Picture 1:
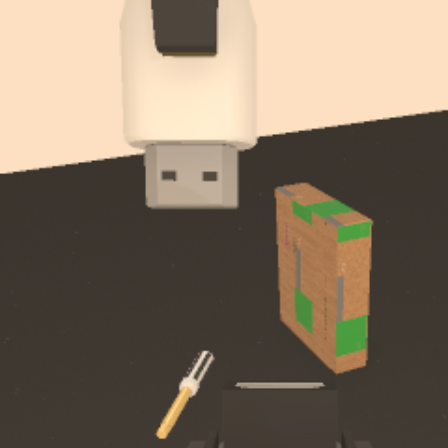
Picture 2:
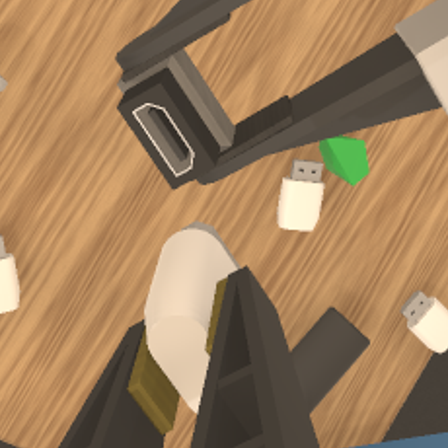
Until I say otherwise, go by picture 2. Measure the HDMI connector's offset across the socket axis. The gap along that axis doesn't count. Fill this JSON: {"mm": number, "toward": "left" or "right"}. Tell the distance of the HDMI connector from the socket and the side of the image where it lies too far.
{"mm": 13.5, "toward": "right"}

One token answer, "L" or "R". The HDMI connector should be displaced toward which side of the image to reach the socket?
L

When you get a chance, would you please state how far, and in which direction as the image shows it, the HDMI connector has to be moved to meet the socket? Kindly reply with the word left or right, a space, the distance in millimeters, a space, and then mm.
left 13.5 mm

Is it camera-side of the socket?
No.

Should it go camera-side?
Yes.

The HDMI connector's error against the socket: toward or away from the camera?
Away
